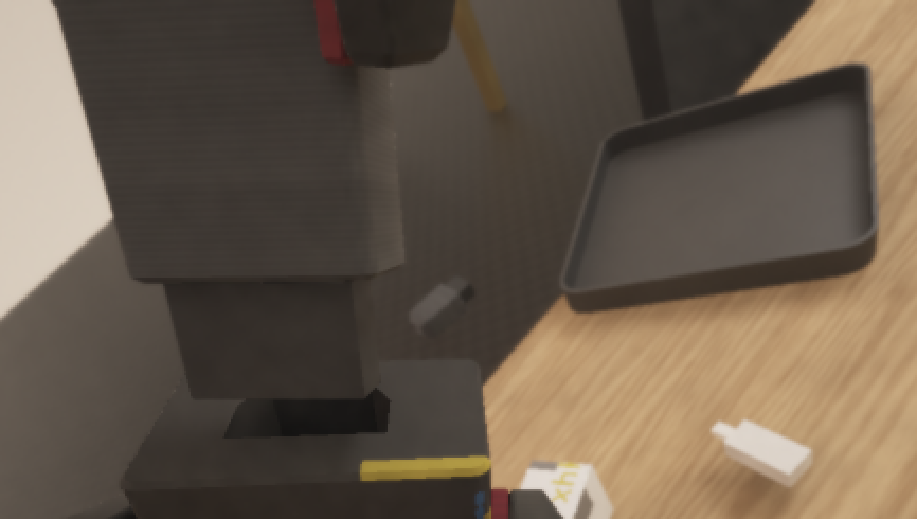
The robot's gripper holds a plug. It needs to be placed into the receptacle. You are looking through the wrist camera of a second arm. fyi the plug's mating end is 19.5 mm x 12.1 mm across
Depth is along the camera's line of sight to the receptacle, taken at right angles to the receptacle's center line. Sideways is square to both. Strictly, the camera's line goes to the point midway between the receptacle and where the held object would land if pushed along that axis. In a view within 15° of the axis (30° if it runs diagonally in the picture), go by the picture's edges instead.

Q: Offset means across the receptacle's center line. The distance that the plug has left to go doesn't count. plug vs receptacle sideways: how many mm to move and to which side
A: 1.1 mm, right

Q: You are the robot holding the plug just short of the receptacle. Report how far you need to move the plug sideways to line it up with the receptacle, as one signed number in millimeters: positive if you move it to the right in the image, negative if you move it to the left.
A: +1.1 mm

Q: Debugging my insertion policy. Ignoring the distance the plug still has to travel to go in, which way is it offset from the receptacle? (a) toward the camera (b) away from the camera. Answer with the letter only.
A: a

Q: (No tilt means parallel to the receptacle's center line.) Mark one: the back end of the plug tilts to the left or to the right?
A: right

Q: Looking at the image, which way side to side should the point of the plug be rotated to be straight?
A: Right

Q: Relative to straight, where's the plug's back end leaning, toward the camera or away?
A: It's leaning away from the camera.

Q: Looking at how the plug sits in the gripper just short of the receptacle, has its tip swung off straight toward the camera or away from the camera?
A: Its tip has swung 15° toward the camera.

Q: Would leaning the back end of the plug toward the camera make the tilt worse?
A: No
